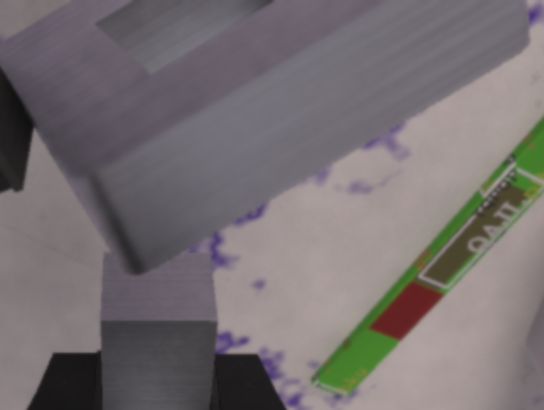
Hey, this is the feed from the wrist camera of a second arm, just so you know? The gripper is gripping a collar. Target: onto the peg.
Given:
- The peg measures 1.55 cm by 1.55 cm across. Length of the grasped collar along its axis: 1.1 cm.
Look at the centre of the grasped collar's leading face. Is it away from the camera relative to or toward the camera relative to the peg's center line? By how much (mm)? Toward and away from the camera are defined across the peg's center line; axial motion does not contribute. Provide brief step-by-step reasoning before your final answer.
Leading end at (239, 94), peg at (158, 285)
Gap along the axis ≈ 29.0 mm
Pushed straight on, it lands at (218, 307)
Its miss has a component of 18.4 px toward the camera
Scale that way ≈ 4.49 px/mm
Offset = 18.4 / 4.49 = 4.1 mm
Final answer: 4.1 mm toward
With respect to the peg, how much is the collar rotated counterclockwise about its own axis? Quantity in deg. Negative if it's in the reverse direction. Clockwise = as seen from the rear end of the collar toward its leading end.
19
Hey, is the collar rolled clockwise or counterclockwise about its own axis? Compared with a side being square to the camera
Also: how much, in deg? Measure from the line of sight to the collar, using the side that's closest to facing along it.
16 degrees counterclockwise
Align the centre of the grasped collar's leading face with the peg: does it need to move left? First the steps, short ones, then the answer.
Leading end at (239, 94), peg at (158, 285)
Gap along the axis ≈ 29.0 mm
Pushed straight on, it lands at (218, 307)
Its miss has a component of 62.0 px right
Scale that way ≈ 7.36 px/mm
Offset = 62.0 / 7.36 = 8.4 mm
Final answer: yes
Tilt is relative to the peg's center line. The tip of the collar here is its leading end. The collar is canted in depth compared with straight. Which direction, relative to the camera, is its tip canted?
Away from the camera
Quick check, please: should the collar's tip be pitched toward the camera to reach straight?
Yes
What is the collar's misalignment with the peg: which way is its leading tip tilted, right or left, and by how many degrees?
Right, 24 degrees
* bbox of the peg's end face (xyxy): [100, 252, 218, 321]
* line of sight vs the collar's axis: 64 degrees
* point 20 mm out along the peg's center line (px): (162, 150)
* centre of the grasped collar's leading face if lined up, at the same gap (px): (164, 75)
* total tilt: 24 degrees
